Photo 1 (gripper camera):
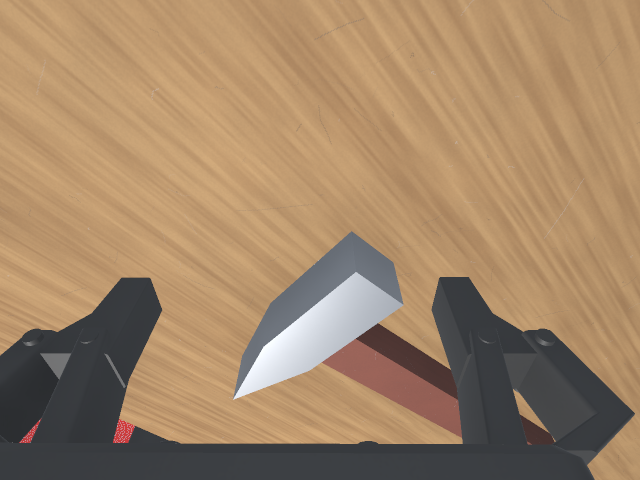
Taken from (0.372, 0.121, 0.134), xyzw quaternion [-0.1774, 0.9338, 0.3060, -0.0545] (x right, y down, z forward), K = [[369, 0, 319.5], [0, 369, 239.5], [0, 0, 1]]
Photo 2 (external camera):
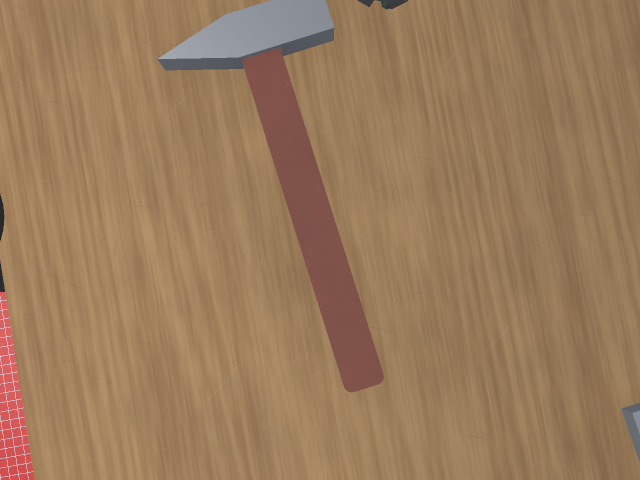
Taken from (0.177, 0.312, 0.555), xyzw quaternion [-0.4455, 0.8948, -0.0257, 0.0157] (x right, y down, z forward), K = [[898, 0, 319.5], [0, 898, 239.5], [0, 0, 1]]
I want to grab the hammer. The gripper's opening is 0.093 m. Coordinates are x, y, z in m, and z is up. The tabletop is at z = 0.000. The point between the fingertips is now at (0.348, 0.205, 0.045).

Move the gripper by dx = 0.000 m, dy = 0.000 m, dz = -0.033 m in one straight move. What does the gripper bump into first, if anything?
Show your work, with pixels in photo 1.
Path of the gripper's tip: (295, 294) to (300, 237)
Height above the table: 0.045 m to 0.012 m
Nothing is in the way.
Answer: Nothing
